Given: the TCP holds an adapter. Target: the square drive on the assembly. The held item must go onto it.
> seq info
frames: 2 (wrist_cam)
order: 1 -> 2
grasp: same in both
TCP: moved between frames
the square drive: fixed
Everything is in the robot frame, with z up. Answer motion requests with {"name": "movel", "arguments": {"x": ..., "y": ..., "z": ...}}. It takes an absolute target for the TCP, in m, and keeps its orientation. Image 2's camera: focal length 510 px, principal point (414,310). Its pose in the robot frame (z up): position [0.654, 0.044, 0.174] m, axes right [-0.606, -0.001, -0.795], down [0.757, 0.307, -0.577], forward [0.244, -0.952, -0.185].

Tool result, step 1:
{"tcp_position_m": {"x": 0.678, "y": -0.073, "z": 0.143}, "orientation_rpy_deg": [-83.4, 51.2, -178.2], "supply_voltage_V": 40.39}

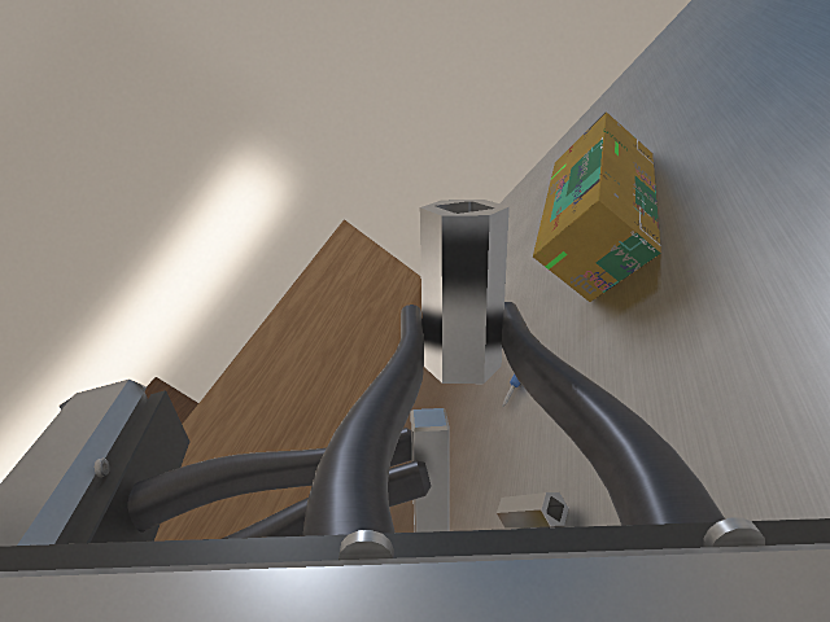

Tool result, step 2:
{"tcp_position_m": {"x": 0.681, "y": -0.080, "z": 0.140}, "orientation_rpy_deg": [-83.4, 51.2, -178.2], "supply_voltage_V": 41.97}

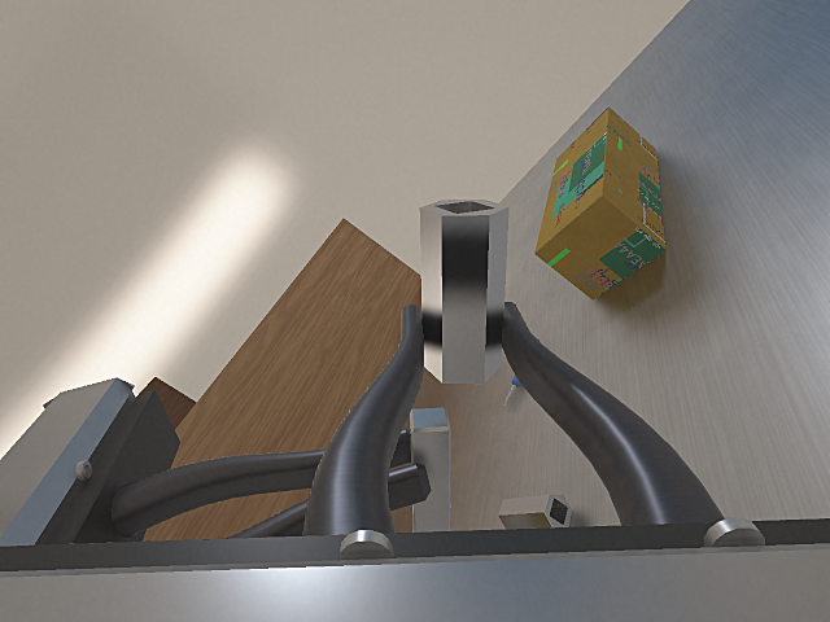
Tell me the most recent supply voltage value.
41.97 V

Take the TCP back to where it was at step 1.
{"name": "movel", "arguments": {"x": 0.678, "y": -0.073, "z": 0.143}}
